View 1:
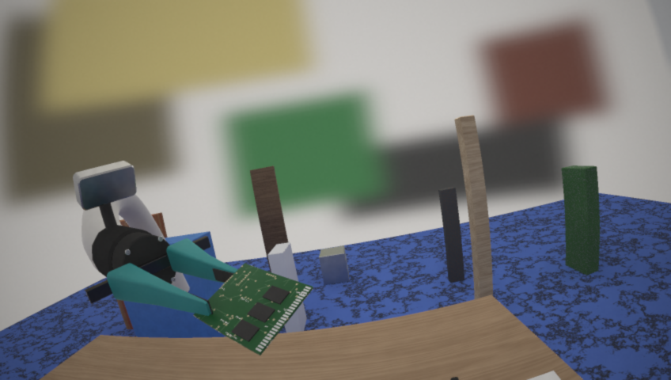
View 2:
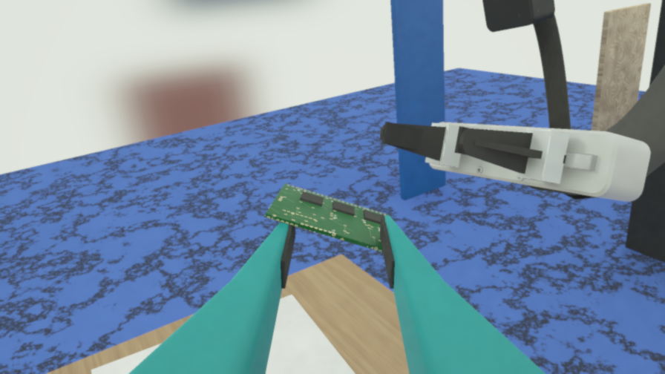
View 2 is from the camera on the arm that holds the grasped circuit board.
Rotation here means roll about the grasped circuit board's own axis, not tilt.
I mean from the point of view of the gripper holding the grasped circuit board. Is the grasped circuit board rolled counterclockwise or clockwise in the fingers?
Clockwise

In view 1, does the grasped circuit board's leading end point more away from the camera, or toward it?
Toward
